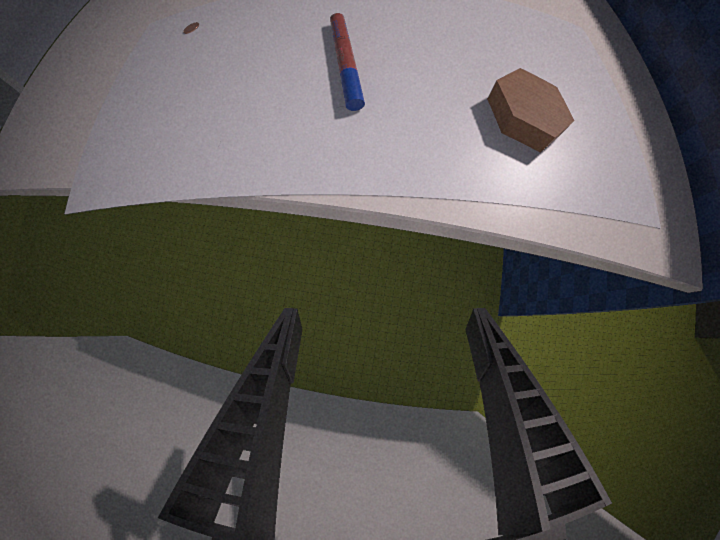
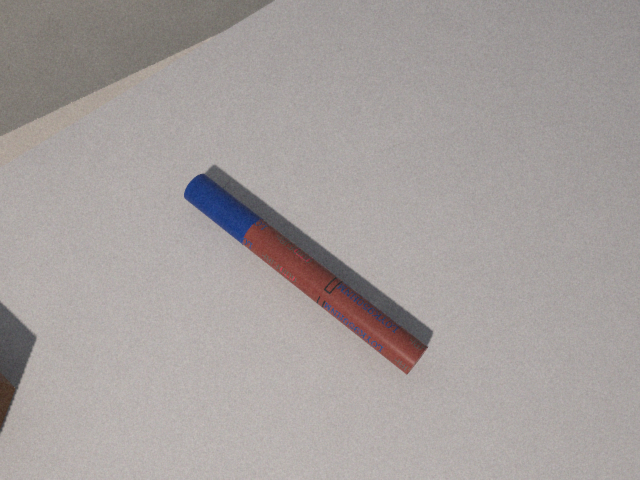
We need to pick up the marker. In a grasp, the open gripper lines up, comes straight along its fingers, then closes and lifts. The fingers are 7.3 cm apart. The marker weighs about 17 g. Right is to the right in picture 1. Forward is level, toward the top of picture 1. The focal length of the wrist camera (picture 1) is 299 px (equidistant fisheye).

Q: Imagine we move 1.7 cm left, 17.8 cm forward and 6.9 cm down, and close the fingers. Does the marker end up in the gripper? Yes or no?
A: Yes

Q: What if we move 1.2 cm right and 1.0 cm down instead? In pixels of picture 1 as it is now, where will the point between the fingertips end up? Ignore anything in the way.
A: (409, 319)

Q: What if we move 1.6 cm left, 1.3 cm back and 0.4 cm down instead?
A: (347, 351)
